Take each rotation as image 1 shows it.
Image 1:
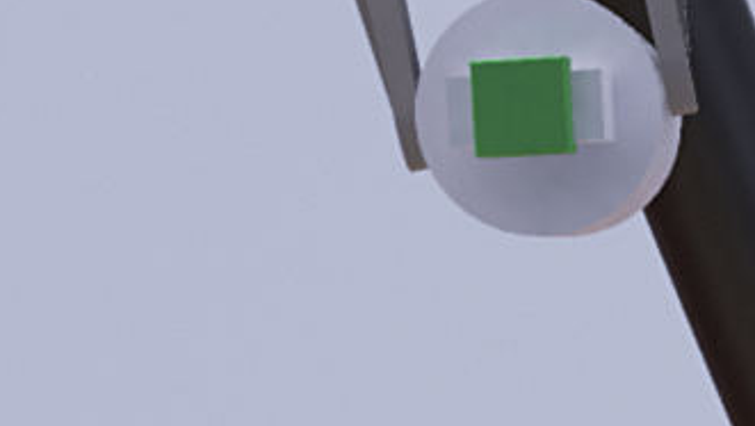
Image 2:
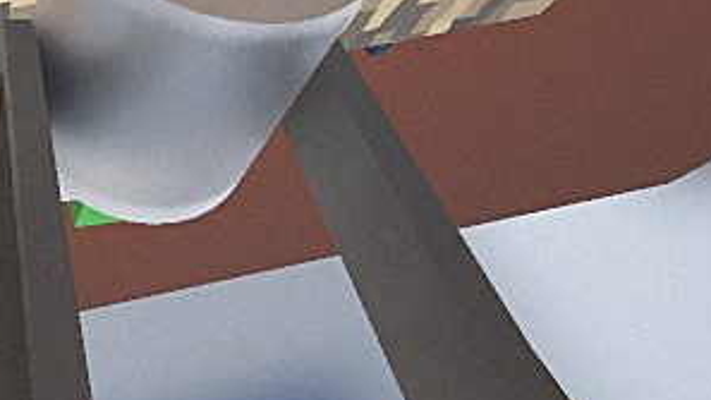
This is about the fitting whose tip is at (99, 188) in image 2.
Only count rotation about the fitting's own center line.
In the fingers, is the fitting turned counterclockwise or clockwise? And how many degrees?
clockwise, 9°
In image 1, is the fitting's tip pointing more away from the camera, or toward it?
toward
